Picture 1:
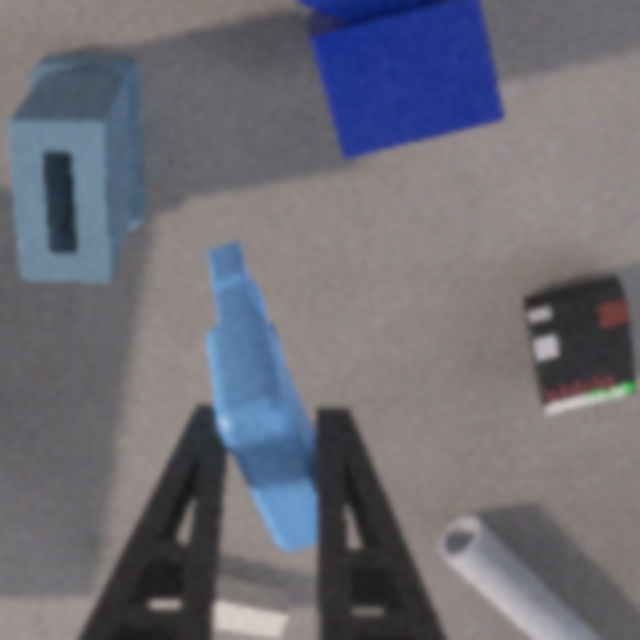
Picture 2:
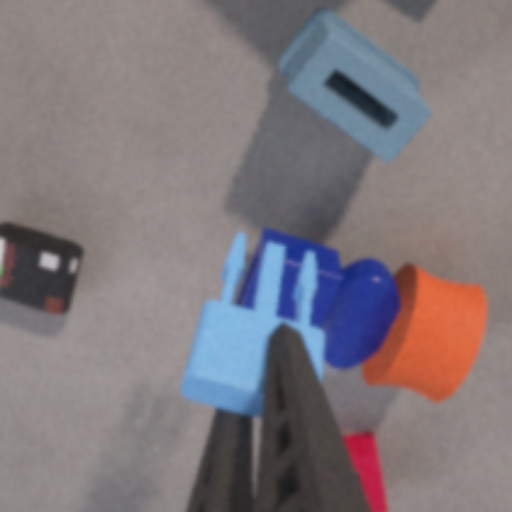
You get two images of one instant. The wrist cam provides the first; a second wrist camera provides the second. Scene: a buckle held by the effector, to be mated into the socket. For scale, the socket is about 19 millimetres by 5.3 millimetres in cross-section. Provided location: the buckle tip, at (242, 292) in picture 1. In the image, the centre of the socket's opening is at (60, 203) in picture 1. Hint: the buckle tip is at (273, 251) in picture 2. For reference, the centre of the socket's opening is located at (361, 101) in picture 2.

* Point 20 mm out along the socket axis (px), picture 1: (34, 259)
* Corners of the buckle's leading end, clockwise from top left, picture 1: (207, 251), (238, 239), (276, 331), (247, 342)
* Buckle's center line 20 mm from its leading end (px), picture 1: (259, 369)
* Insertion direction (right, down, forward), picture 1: [0.04, -0.47, 0.88]
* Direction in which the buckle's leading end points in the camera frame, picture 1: [-0.11, -0.48, 0.87]
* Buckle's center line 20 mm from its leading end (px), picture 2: (263, 313)
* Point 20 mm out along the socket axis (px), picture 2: (373, 128)
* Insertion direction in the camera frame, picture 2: [0.04, -0.47, 0.88]
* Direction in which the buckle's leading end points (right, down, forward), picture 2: [0.12, -0.57, 0.81]
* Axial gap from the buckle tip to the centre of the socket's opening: 25.8 mm
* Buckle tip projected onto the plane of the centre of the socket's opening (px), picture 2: (273, 201)
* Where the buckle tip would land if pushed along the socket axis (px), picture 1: (249, 215)
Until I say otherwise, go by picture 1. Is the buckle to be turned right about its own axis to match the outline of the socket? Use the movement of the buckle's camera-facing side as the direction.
Yes
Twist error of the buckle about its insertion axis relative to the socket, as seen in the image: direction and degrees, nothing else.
counterclockwise 20.9°
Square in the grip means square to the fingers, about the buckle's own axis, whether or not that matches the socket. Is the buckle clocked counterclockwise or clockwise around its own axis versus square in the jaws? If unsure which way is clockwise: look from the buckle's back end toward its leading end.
Counterclockwise
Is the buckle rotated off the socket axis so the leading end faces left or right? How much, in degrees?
8.1° left
